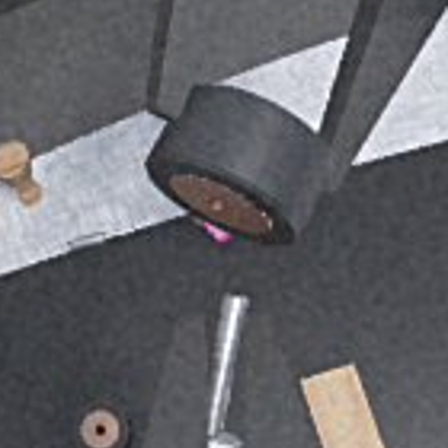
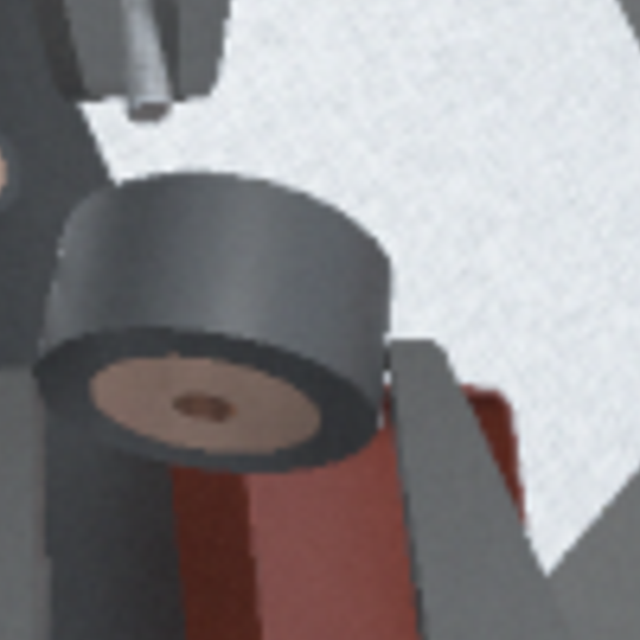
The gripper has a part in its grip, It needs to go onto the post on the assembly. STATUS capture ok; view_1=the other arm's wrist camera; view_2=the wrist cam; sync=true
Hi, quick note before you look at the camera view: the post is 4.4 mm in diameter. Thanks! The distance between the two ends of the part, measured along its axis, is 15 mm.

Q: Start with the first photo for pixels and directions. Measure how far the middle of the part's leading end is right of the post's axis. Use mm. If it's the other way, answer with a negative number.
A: -5.8
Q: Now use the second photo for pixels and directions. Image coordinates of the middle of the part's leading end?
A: x=228, y=256
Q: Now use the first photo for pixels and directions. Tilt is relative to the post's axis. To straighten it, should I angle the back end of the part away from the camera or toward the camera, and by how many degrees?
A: Toward the camera, 14.2 degrees
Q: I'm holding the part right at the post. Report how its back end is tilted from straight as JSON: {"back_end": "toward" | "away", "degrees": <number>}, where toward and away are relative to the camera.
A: {"back_end": "away", "degrees": 14.2}
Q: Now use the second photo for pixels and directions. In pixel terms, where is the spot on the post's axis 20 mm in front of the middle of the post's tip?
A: x=189, y=293
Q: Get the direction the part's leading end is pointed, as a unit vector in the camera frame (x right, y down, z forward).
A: [0.09, -0.89, 0.46]
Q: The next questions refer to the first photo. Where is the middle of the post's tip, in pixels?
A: x=236, y=295
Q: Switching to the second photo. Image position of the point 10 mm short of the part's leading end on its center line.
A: x=212, y=358
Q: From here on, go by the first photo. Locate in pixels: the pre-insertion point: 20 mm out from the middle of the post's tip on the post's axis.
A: x=260, y=179
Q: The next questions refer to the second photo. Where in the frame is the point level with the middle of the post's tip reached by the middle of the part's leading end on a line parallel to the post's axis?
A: x=199, y=133
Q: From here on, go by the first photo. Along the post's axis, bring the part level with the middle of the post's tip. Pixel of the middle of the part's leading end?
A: x=202, y=288
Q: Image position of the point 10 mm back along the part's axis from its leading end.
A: x=245, y=156
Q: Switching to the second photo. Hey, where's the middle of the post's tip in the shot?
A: x=150, y=113
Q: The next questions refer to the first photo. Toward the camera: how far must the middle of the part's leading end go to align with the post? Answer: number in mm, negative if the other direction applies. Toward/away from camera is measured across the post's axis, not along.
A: 1.4
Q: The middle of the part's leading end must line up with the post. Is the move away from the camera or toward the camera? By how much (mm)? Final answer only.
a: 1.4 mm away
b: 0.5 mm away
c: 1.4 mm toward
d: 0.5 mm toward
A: c
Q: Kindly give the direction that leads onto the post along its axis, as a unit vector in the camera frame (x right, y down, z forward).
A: [-0.20, 0.98, 0.06]
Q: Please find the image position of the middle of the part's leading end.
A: x=219, y=205
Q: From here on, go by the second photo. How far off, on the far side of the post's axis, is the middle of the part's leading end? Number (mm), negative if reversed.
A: 4.4
